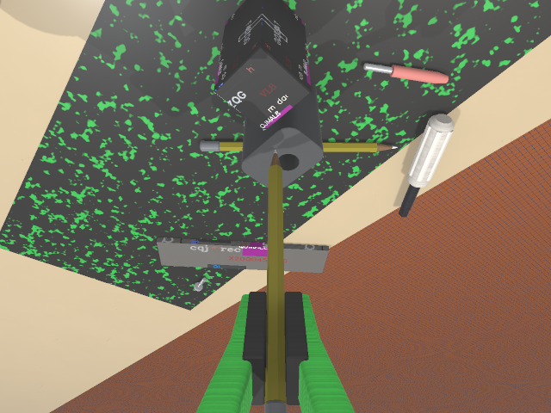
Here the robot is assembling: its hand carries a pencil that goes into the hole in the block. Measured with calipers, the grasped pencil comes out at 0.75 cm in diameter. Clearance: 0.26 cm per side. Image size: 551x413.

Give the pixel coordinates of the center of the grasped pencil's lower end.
(275, 150)
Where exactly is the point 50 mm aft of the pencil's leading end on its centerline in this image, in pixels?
(275, 220)
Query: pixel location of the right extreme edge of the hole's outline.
(299, 162)
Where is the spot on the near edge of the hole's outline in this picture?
(288, 153)
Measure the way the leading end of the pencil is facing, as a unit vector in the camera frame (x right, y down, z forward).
[0.00, -0.75, 0.66]
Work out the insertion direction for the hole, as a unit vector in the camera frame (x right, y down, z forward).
[0.00, -0.75, 0.66]
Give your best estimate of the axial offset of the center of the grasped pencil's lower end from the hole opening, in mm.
1.1 mm
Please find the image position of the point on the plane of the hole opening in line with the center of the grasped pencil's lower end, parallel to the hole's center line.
(275, 148)
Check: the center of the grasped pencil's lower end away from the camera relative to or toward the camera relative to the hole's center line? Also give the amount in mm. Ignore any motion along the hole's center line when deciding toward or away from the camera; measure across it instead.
Toward, 10.3 mm
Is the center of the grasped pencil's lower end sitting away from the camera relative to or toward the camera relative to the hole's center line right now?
Toward
